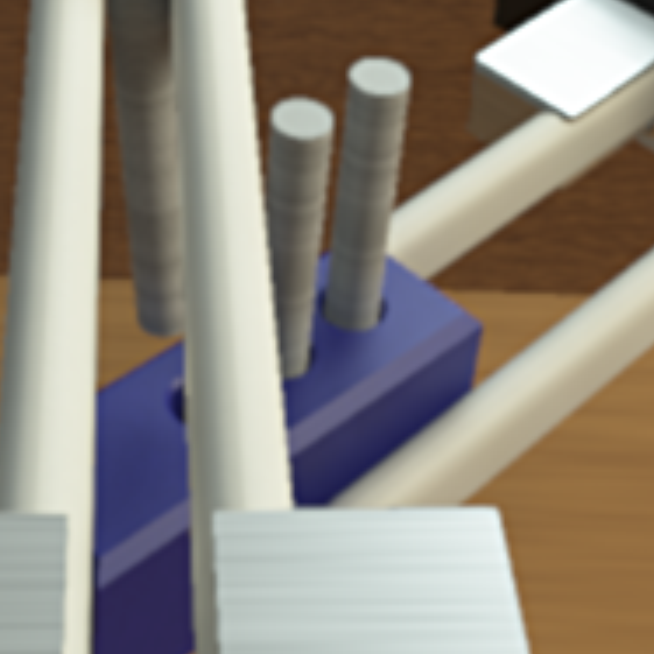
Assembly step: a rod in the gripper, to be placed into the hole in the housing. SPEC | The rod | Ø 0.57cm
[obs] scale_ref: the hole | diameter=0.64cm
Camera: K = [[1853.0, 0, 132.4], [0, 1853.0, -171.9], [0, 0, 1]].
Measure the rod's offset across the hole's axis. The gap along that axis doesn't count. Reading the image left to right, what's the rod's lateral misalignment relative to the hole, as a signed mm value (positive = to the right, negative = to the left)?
-4.1 mm

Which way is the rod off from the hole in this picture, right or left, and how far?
Left, 4.1 mm

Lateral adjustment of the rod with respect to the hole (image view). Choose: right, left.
Right

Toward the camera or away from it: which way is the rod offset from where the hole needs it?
Away

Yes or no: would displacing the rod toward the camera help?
Yes

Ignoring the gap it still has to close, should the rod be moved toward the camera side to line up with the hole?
Yes

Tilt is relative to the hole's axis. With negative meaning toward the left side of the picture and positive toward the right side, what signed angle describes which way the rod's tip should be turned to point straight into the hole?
-6.2°
